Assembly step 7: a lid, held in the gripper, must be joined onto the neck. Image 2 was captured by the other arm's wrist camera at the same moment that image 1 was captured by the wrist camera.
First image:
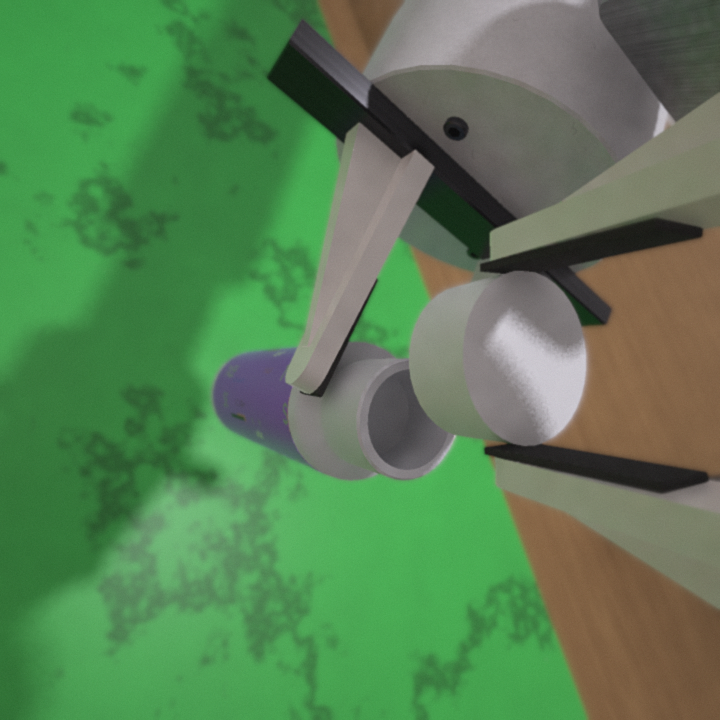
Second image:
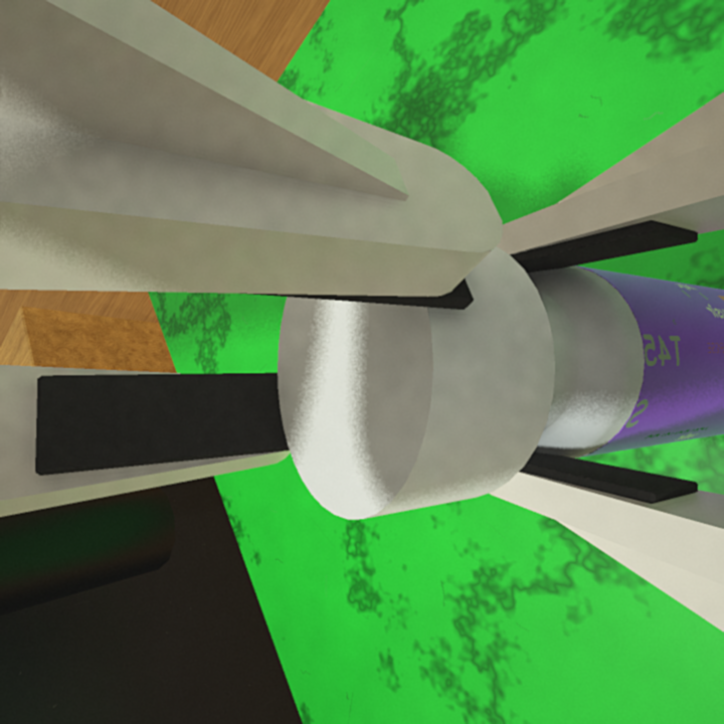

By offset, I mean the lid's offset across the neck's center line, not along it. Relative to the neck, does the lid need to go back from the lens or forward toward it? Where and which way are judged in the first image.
Forward toward the lens, 5.5 mm.
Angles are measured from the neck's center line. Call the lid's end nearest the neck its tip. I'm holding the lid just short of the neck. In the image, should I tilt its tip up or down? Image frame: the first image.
Up
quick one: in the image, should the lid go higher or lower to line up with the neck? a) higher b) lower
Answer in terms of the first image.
b
